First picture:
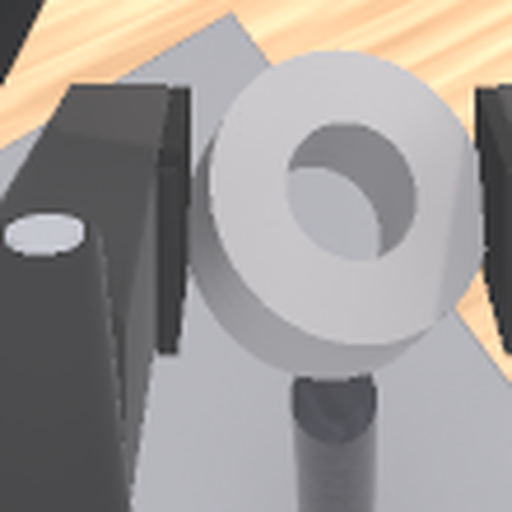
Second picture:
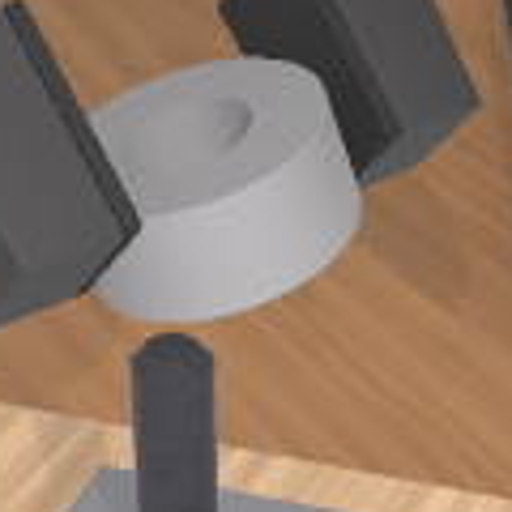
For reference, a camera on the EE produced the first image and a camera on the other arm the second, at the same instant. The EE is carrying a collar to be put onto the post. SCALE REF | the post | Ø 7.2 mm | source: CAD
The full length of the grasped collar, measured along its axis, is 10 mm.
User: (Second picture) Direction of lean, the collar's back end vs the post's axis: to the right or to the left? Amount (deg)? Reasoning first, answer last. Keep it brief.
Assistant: Leading end at (228, 239)
10 mm back along its center line: (187, 133)
If it were straight, that would be at (226, 124)
The difference has a component of 39.6 px to the left
At about 13.28 px/mm, that's 39.6 / 13.28 = 3.0 mm
Its back end leans asin(3.0 / 10) = 17° that way, so its leading end points to the right
So: Left, 17 degrees
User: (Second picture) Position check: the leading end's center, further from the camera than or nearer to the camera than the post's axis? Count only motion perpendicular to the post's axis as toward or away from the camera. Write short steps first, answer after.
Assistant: The second picture: leading end at (228, 239), post at (171, 347)
The first picture: leading end at (318, 231), post at (333, 391)
Let g be the gap along the axis, d the offset away from the second picture's camera, and s the offset to the right in the second picture
s ≈ 4.9 mm
In the second picture it looks 8.4 mm out along the axis: 0.85 g + 0.53 d - 0.01 s = 8.4
In the first picture it looks 11.4 mm out along the axis: 0.36 g - 0.76 d + 0.53 s = 11.4
Solving: g = 13.2 mm, d = -5.3 mm
So: Nearer
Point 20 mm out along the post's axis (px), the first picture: (331, 282)
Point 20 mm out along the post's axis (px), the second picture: (163, 131)
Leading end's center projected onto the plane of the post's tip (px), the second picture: (231, 379)
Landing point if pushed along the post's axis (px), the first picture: (320, 304)
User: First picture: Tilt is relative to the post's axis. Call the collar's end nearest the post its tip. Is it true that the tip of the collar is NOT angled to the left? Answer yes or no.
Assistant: no
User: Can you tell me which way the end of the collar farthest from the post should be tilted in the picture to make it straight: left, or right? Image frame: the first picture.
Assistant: Left
